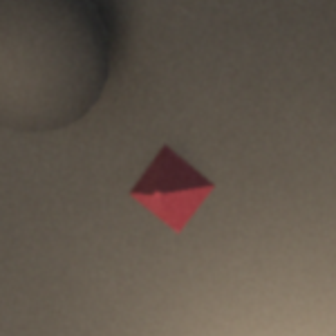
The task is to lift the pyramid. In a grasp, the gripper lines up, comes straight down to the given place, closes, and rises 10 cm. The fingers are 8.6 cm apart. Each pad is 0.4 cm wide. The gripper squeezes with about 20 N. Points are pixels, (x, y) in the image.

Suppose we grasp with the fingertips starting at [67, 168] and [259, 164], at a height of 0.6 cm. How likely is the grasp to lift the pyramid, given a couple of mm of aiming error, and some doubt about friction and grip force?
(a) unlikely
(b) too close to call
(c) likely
a
